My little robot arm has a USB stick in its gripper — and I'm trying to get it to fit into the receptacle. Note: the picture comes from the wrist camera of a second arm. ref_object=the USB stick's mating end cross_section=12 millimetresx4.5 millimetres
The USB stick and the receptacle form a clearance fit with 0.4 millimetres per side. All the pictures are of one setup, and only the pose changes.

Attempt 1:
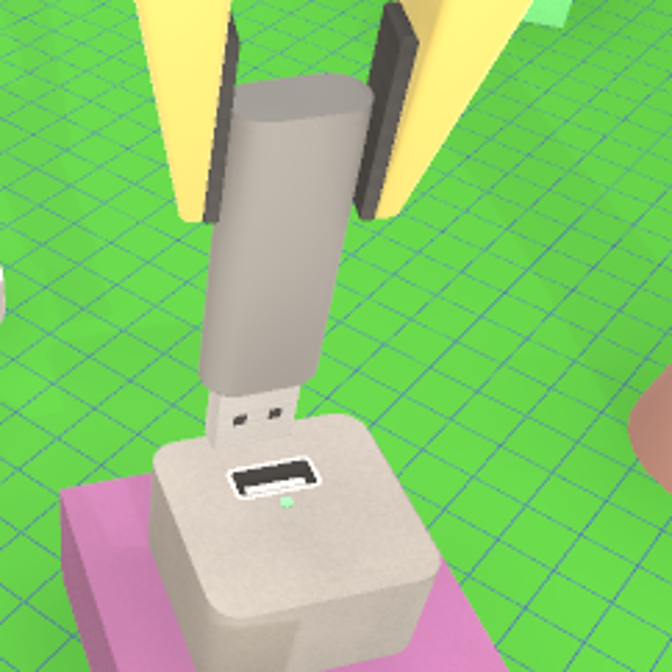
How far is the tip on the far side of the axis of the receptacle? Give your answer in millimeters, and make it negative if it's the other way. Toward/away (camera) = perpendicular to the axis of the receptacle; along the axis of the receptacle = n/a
-2.2

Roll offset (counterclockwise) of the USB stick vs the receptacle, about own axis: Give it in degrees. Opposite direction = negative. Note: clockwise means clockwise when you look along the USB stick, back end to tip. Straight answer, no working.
1

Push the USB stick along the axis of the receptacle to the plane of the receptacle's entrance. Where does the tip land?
(240, 483)

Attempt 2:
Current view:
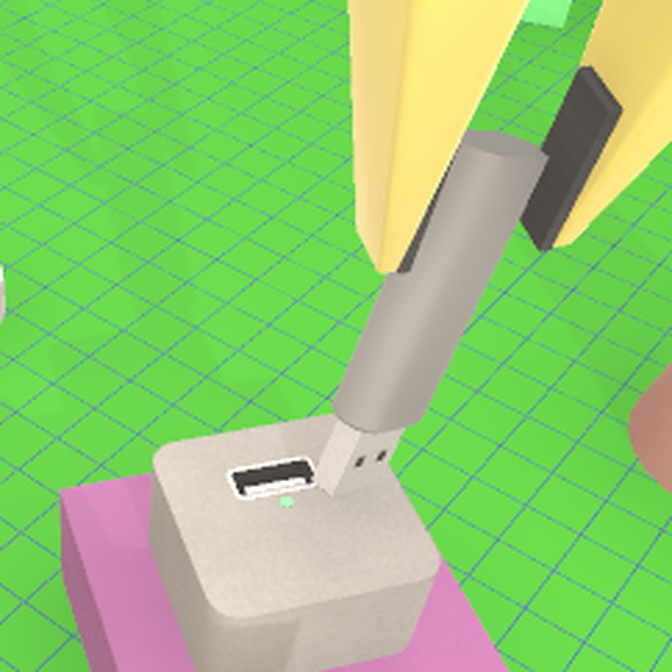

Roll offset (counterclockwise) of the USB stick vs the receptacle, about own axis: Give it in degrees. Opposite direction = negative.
23

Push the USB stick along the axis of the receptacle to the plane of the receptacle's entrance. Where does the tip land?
(342, 491)

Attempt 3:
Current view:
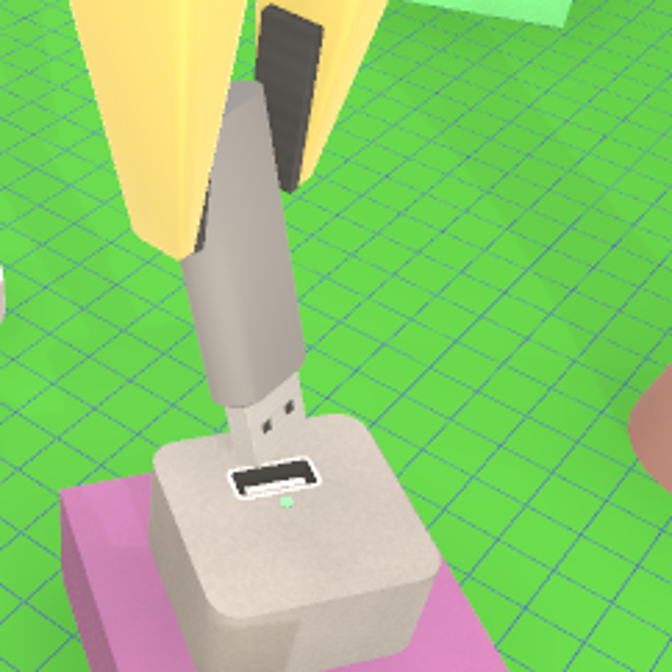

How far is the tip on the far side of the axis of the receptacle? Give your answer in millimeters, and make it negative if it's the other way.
2.9

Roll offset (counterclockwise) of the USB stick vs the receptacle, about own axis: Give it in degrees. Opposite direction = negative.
31

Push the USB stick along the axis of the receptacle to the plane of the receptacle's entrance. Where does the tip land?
(268, 463)
